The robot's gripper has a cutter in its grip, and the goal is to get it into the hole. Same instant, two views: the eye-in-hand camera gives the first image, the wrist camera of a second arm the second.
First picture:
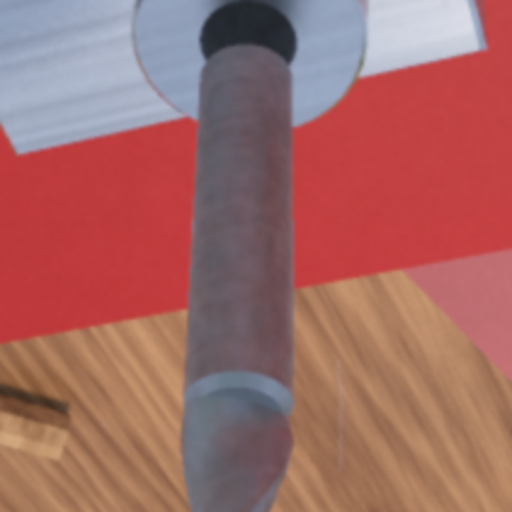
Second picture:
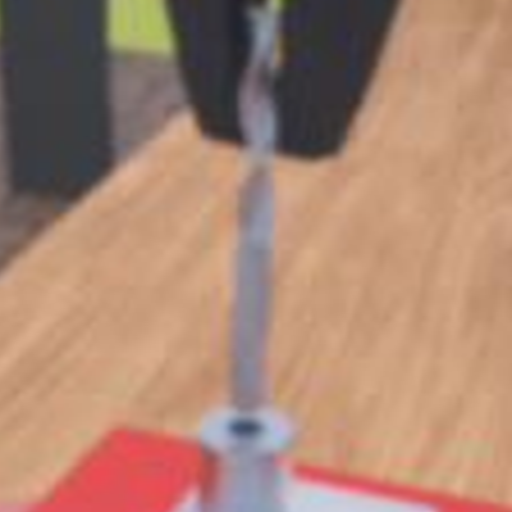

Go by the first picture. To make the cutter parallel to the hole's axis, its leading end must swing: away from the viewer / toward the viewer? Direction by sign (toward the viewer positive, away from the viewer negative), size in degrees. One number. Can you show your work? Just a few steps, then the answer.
If it were straight, the cutter would be seen about 36° from end-on
It's seen about 42° from end-on
Its rear end leans 42 - 36 = 6° away from the viewer, so its leading end points toward the viewer
=> -6
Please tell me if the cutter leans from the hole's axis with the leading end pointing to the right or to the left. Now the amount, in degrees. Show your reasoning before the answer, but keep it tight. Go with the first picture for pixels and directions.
Leading end at (246, 74)
30 mm back along its center line: (237, 420)
If it were straight, that would be at (208, 384)
The difference has a component of 33.3 px to the right
At about 17.04 px/mm, that's 33.3 / 17.04 = 2.0 mm
Its rear end leans asin(2.0 / 30) = 4° that way, so its leading end points to the left
=> Left, 4°
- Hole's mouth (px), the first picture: (248, 42)
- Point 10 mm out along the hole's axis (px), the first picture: (237, 127)
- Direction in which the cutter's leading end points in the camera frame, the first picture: [0.03, -0.79, 0.61]
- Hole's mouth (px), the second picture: (245, 427)
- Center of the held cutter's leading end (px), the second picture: (245, 408)
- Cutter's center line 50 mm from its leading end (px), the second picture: (260, 114)
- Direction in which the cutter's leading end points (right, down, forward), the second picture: [-0.06, 0.88, 0.47]
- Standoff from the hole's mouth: 3.7 mm
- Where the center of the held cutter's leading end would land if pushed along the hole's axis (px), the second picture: (245, 426)
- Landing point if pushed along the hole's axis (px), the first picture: (249, 44)
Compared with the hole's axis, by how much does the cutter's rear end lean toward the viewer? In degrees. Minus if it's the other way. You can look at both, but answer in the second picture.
-7
